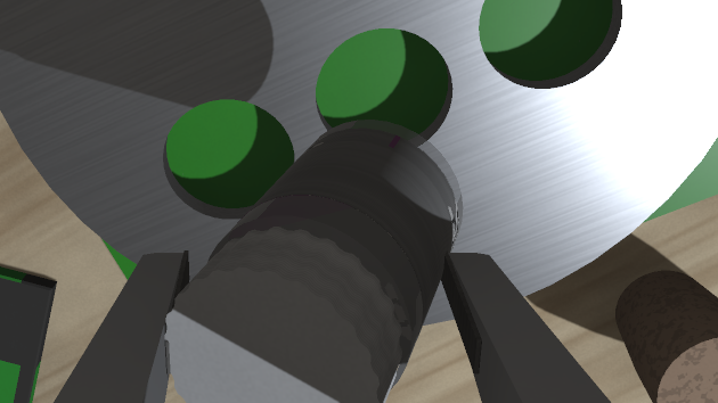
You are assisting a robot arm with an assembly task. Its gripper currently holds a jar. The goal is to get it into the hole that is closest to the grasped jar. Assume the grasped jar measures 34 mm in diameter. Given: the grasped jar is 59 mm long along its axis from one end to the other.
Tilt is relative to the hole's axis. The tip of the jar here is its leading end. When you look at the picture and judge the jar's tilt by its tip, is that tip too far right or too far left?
The tip is too far right.

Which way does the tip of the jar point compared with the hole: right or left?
Right

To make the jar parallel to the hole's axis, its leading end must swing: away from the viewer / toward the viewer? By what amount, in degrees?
7° toward

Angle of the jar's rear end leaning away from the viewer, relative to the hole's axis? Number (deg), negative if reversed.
-7

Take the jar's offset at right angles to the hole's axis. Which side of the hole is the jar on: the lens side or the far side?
the far side

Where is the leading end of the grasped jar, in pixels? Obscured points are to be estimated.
(379, 195)

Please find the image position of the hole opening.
(383, 94)

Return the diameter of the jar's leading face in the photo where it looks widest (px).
151

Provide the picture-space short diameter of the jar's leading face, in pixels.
129

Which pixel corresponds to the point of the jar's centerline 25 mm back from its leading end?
(341, 255)

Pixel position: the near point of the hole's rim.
(367, 30)

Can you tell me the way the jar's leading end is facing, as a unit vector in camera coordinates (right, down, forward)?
[0.37, -0.30, 0.88]

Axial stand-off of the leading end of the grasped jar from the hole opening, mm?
48.6 mm

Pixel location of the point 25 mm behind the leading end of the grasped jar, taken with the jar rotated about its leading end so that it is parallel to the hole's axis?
(394, 263)

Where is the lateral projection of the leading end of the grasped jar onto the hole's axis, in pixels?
(410, 178)

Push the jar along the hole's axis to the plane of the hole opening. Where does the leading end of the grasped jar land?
(360, 108)

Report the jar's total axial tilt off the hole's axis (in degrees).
21
